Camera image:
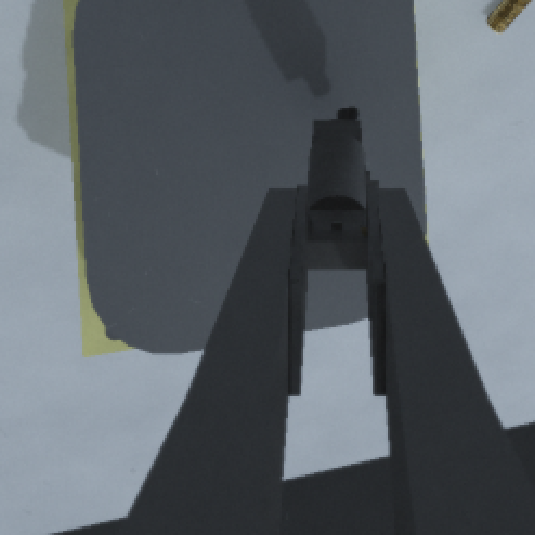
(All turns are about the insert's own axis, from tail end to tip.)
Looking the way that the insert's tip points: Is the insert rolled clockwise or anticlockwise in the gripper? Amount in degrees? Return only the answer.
0 degrees
